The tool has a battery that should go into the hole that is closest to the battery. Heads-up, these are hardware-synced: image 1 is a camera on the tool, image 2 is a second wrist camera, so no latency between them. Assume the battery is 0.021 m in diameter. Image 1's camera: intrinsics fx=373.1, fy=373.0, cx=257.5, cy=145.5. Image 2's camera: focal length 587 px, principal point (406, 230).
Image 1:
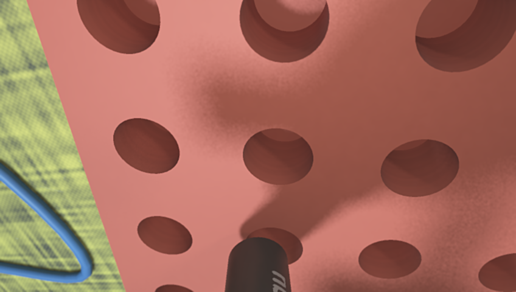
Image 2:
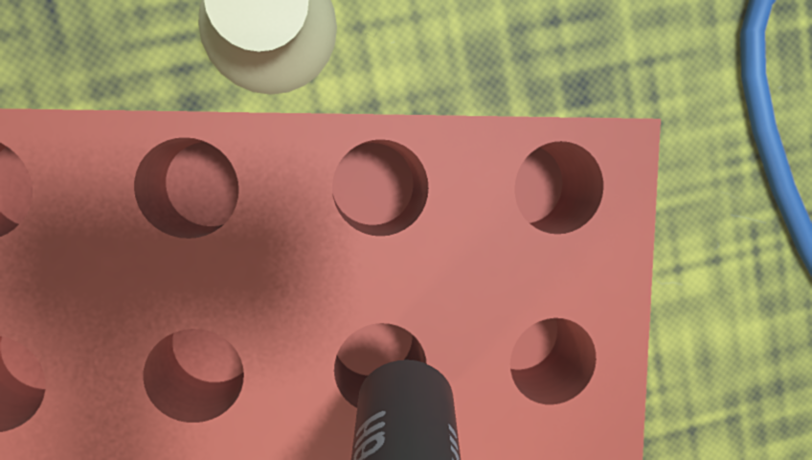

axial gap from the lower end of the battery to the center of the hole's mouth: 10 mm
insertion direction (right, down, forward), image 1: [0.13, -0.57, 0.81]
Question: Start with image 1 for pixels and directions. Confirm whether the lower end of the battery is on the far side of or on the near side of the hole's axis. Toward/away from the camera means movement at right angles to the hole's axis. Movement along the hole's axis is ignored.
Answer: near side
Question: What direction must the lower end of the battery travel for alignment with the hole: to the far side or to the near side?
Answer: far side
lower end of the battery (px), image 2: (405, 399)
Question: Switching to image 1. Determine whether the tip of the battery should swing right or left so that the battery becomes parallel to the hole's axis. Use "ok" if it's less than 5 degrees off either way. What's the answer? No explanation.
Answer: right
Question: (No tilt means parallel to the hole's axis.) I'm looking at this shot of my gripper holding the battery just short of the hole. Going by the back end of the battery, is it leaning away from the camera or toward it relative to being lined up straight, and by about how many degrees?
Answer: Toward the camera, 15°
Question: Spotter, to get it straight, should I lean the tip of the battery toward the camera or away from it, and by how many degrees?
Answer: Toward the camera, 15°
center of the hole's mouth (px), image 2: (380, 368)
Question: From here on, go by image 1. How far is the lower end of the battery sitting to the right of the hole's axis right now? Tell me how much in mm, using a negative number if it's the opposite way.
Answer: -5
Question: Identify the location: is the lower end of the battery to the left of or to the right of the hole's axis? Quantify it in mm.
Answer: left, 5 mm
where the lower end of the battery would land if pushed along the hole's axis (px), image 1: (261, 239)
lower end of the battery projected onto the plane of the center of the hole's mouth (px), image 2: (400, 382)
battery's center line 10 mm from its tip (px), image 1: (258, 281)
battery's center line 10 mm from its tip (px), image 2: (405, 429)
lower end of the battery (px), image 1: (258, 261)
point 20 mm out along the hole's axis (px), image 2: (389, 402)
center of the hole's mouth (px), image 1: (273, 247)
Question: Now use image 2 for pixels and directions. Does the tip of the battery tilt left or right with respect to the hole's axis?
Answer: right
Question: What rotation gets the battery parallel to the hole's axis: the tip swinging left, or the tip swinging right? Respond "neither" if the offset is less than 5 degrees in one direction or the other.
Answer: left
